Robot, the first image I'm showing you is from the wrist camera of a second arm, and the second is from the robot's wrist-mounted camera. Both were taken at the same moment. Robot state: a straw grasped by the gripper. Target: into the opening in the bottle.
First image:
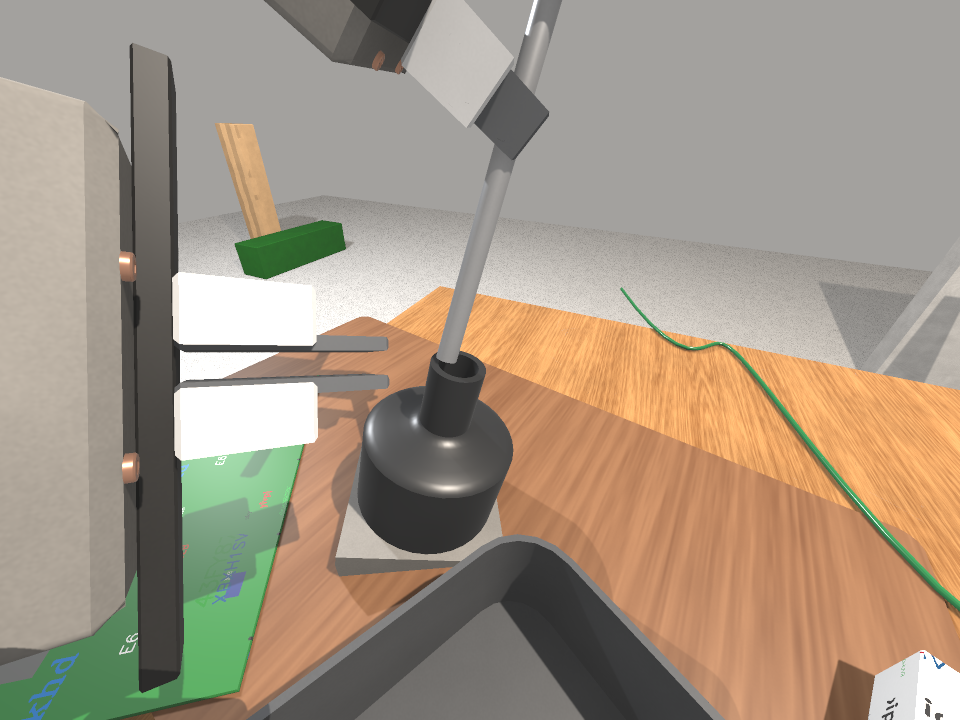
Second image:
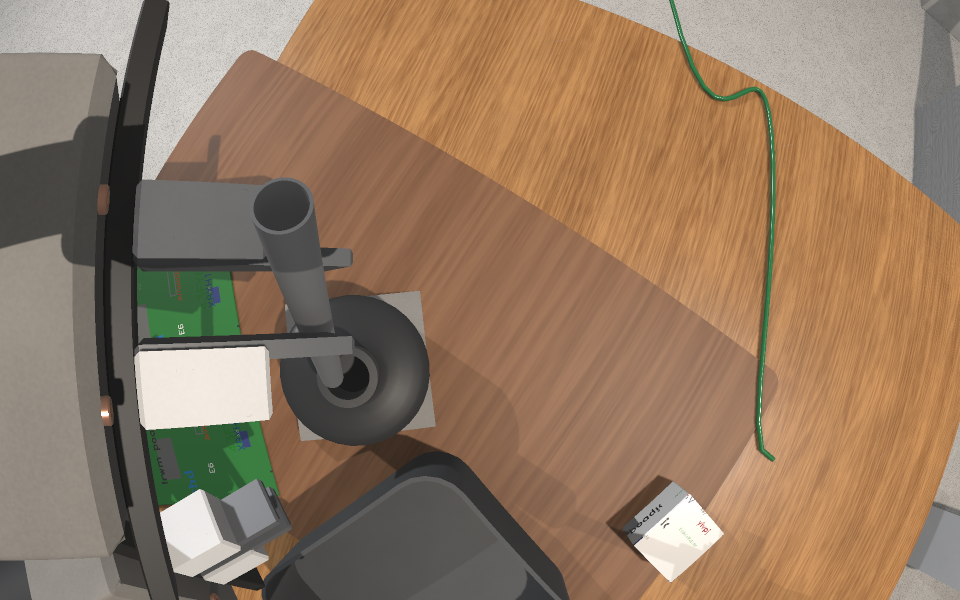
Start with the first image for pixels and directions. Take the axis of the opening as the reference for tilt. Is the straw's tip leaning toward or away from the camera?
It's leaning toward the camera.
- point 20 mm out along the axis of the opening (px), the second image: (342, 381)
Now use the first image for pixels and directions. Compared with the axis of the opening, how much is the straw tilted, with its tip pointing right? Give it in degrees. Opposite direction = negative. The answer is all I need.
-2
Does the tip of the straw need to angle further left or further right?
Further right
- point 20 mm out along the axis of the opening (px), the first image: (469, 324)
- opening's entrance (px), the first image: (458, 365)
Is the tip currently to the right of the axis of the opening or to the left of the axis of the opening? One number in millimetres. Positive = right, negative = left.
-6
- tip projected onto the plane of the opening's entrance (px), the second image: (332, 376)
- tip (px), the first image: (446, 359)
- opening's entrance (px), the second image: (347, 377)
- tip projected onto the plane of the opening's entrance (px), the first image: (445, 362)
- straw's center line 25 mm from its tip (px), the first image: (462, 302)
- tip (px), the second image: (332, 376)
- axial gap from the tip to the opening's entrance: 2 mm
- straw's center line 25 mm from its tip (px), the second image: (328, 364)
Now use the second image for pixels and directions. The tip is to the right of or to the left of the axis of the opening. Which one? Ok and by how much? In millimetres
6 mm left
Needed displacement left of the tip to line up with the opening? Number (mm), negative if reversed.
-6
